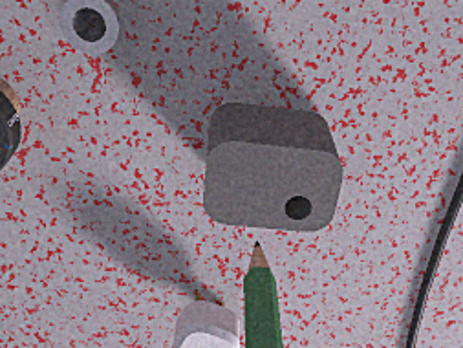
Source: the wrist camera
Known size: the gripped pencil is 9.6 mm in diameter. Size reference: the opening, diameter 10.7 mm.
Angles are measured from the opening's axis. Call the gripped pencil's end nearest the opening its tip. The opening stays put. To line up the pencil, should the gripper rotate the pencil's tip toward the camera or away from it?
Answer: Rotate the tip 5° toward the camera.

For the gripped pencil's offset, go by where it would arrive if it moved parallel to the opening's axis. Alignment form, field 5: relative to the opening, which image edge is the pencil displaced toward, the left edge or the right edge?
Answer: Left edge

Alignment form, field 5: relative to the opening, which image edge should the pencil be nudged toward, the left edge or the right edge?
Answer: Right edge

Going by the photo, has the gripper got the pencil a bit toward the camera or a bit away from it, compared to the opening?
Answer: A bit toward the camera, 10.1 mm.

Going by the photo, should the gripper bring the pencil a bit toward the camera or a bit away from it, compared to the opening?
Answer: A bit away from the camera, 10.1 mm.

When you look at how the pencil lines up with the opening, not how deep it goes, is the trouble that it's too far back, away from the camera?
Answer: No
